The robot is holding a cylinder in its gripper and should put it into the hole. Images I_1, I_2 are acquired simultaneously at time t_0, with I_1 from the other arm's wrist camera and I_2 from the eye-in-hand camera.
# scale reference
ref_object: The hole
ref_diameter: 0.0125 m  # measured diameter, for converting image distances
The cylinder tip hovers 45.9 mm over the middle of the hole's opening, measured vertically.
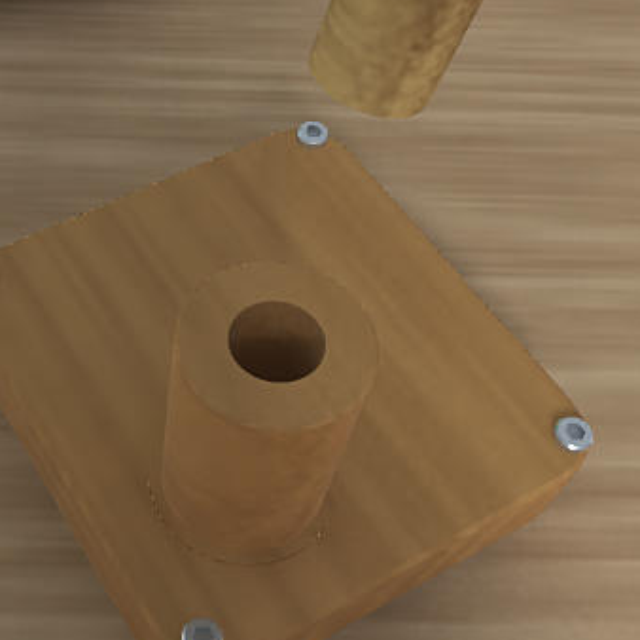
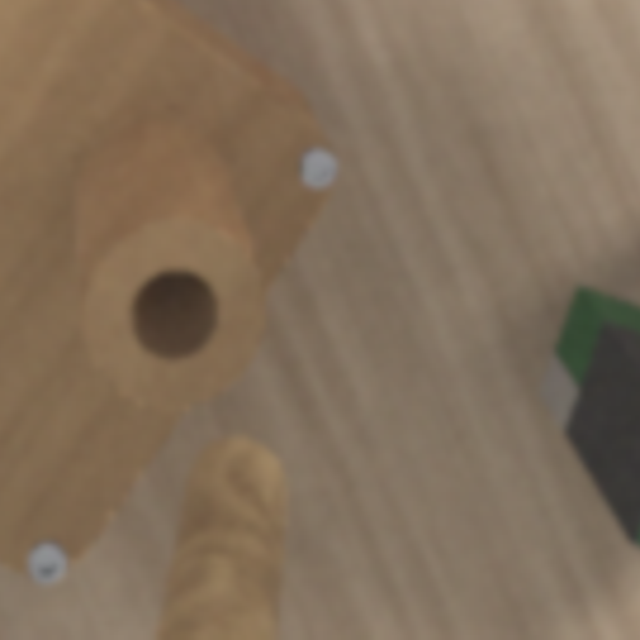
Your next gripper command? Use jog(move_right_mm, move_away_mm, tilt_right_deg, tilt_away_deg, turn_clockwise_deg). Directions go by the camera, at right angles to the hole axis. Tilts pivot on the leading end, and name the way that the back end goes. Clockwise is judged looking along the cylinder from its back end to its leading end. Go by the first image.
jog(-2.3, 3.0, -9, -10, 0)
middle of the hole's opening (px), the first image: [276, 341]
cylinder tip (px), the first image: [369, 76]
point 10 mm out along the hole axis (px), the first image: [288, 293]
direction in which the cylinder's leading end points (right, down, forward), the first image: [-0.21, 0.58, 0.79]
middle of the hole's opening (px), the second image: [174, 314]
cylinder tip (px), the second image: [237, 491]
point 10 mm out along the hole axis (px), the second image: [181, 351]
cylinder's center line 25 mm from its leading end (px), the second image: [220, 613]
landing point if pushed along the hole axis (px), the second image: [193, 294]
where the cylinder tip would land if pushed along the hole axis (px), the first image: [289, 364]
